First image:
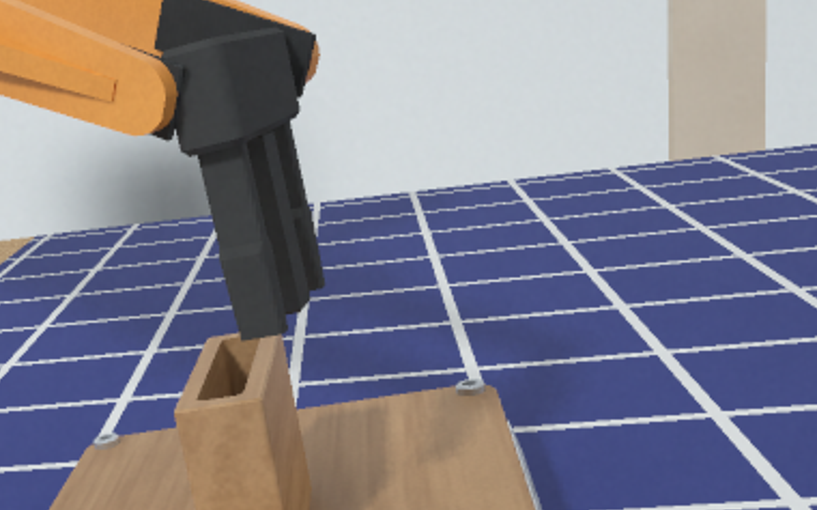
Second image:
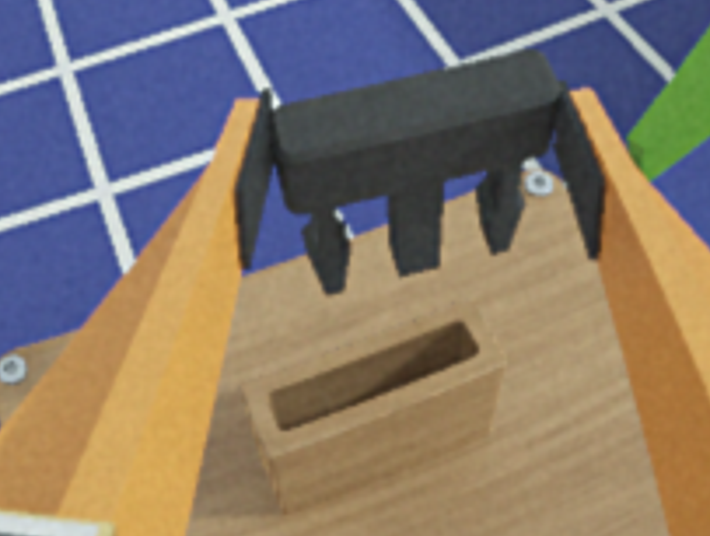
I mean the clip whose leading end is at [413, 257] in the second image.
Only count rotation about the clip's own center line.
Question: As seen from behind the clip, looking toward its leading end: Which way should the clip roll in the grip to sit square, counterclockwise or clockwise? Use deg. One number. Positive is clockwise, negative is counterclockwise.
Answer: 14
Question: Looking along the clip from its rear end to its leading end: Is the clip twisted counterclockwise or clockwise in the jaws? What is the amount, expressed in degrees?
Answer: 14° counterclockwise
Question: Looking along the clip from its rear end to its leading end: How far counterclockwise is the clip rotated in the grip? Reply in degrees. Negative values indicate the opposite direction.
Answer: 14
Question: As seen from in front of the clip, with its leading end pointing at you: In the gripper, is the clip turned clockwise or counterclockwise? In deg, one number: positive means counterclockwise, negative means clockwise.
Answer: -14
